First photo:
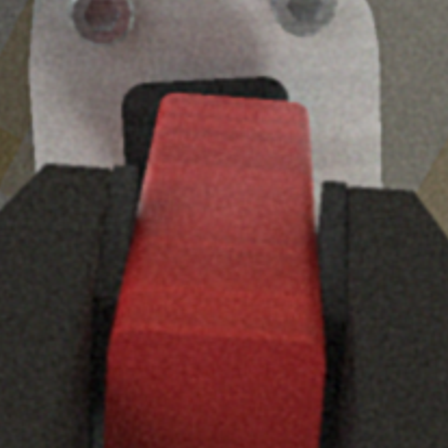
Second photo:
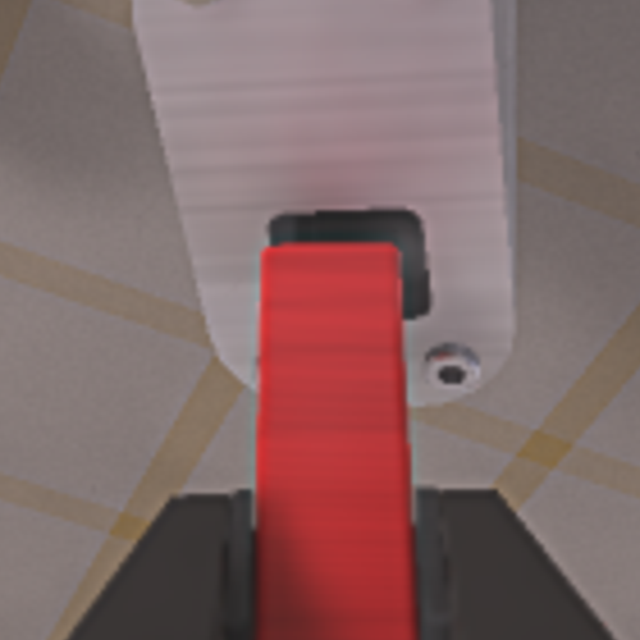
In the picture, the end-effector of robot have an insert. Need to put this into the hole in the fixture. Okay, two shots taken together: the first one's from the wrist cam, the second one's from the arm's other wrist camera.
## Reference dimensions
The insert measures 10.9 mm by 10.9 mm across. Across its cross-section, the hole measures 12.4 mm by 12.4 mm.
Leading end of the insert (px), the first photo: (230, 171)
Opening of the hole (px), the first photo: (208, 161)
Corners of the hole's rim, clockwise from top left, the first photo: (119, 83), (288, 74), (293, 237), (129, 247)
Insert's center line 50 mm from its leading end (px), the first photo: (212, 417)
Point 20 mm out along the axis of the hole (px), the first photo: (225, 236)
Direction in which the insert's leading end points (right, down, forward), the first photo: [0.00, -0.34, 0.94]
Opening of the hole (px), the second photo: (351, 267)
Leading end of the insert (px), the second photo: (330, 295)
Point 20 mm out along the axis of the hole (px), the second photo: (333, 455)
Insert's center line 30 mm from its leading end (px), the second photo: (336, 599)
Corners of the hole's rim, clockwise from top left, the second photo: (264, 213), (421, 206), (434, 318), (286, 324)
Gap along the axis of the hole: 3.1 mm
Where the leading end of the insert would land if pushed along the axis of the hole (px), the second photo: (333, 268)
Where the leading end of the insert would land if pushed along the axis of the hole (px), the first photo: (227, 160)
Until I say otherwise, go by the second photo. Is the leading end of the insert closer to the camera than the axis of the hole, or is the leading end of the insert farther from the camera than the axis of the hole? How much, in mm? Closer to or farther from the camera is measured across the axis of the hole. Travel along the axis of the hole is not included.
Farther, 0.3 mm
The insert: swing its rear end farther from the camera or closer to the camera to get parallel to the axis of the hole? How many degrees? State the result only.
Farther, 1°
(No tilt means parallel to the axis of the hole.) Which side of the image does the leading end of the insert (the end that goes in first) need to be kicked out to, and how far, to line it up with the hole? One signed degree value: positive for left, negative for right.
-5°
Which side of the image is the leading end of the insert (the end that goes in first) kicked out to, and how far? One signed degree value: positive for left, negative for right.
5°
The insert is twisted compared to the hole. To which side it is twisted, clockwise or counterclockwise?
Clockwise
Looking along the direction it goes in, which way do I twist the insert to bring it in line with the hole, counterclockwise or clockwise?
Twist it 6° counterclockwise.
